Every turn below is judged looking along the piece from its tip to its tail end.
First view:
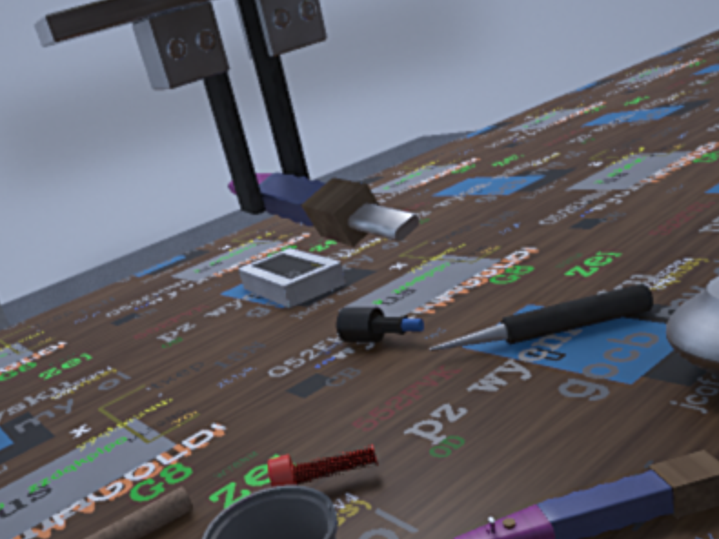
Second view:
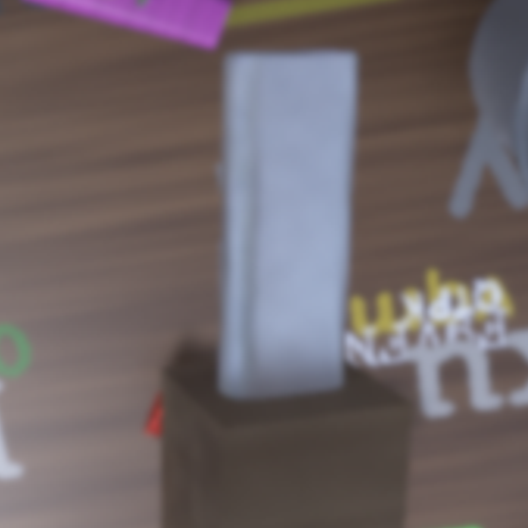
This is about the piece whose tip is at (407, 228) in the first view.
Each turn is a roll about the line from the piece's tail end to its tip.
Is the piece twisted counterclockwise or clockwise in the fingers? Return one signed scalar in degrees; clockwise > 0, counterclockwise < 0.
-19
